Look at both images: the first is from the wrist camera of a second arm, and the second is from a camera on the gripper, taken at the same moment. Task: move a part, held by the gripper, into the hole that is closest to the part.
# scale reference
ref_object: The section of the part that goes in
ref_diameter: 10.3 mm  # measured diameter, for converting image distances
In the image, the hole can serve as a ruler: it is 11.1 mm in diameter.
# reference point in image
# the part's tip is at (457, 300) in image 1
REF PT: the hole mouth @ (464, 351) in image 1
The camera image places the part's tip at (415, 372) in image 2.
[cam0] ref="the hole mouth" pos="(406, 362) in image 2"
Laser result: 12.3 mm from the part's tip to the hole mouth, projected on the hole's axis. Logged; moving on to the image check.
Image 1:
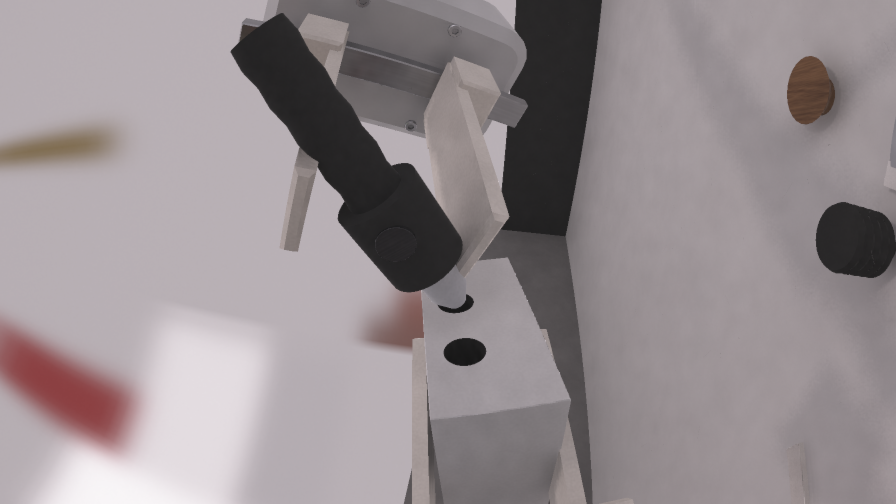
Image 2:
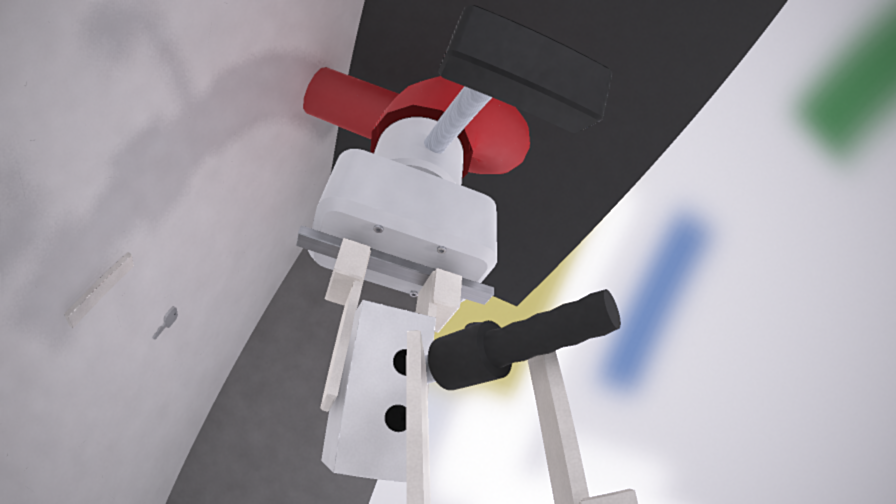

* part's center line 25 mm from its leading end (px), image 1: (404, 231)
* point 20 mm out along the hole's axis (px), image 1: (460, 286)
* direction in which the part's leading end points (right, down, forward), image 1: [0.47, 0.67, 0.57]
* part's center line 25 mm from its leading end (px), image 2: (467, 357)
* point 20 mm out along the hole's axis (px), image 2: (421, 353)
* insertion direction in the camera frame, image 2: [-0.37, 0.39, 0.84]
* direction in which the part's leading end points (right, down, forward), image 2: [-0.75, 0.38, 0.55]
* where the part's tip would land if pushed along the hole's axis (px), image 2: (405, 376)
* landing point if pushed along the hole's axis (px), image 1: (459, 337)
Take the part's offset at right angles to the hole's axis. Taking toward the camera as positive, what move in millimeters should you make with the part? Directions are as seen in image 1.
5.7 mm
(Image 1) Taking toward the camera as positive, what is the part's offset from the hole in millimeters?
-5.7 mm
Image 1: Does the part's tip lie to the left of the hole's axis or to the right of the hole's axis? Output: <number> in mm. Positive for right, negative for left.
-1.1
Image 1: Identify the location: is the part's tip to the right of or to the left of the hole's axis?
left
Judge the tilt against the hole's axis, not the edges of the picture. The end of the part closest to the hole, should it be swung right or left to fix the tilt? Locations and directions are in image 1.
It should be swung left.
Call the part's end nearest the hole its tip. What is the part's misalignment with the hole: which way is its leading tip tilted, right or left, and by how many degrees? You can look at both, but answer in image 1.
Right, 25 degrees
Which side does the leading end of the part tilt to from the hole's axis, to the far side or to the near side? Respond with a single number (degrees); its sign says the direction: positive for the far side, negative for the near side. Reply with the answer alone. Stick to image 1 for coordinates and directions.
12
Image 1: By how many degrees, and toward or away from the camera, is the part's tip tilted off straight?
12 degrees, away from the camera.
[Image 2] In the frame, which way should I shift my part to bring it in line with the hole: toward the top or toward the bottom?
top
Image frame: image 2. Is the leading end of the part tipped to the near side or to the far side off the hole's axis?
near side
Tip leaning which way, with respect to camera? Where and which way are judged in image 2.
Toward the camera.
